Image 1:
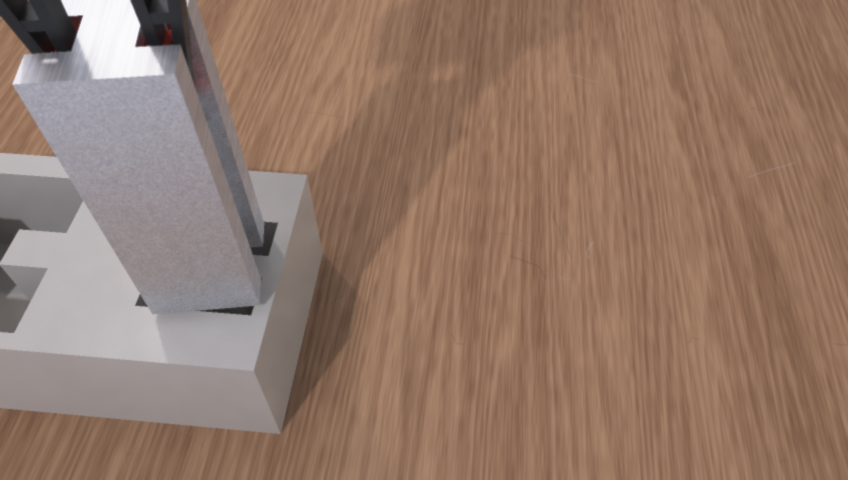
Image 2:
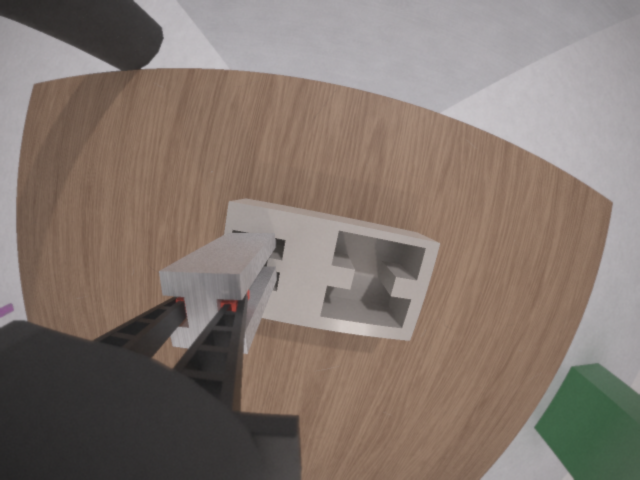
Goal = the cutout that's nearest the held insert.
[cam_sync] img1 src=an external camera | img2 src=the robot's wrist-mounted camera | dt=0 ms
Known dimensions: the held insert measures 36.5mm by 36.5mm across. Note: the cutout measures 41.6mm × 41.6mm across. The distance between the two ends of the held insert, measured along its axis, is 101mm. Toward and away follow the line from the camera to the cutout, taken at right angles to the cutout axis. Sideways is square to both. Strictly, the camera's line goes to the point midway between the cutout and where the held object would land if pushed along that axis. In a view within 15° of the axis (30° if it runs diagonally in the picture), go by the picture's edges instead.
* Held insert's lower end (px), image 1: (211, 266)
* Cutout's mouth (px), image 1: (209, 262)
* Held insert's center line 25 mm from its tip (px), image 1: (192, 223)
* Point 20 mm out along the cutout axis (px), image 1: (195, 228)
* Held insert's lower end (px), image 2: (251, 257)
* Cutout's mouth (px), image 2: (254, 261)
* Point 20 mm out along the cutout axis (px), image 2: (248, 268)
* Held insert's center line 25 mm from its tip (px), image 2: (243, 265)
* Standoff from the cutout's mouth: 2.4 mm
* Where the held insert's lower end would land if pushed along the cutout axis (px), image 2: (252, 256)
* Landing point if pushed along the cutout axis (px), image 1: (212, 270)
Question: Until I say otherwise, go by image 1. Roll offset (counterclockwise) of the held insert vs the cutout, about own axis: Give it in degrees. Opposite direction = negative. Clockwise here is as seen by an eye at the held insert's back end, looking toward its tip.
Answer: 11
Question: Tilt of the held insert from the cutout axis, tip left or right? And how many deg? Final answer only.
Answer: 0°
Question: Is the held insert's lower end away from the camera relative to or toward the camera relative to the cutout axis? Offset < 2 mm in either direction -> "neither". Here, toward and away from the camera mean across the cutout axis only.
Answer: Toward
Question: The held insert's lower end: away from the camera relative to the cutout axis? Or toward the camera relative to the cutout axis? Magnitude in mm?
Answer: Toward, 4.1 mm
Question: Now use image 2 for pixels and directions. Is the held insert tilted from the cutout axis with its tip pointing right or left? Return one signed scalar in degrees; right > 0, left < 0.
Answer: 0
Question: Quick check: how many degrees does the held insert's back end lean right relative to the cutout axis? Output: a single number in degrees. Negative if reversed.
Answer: 0
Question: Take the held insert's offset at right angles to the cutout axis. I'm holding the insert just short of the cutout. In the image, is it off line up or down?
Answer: up
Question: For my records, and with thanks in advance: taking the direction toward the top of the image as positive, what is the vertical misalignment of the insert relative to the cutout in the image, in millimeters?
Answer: +3.8 mm
